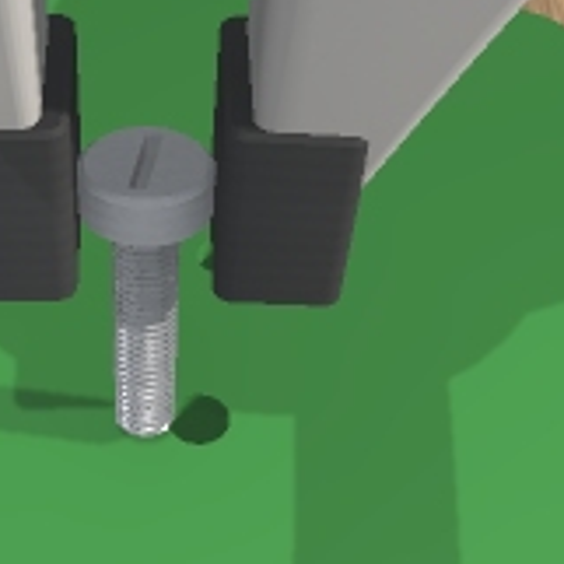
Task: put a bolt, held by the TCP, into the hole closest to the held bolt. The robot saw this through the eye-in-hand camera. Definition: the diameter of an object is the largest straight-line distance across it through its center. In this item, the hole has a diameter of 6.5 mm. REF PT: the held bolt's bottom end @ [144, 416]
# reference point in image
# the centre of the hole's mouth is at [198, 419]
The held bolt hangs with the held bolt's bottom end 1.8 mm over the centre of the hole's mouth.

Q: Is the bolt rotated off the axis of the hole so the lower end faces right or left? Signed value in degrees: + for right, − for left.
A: -2
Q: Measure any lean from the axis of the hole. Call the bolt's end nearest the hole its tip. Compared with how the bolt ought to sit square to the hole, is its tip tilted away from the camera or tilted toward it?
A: Toward it
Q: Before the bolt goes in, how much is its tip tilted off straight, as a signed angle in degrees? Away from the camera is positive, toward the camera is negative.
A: -5°
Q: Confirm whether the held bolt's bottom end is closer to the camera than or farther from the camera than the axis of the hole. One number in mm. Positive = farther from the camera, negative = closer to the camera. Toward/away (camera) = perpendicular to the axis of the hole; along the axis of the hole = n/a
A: -1
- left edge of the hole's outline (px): [167, 419]
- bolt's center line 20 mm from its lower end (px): [145, 271]
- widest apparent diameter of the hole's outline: 63 px
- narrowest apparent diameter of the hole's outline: 50 px
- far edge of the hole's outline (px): [197, 394]
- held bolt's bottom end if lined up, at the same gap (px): [198, 408]
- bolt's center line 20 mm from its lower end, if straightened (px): [138, 284]
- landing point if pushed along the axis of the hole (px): [145, 426]
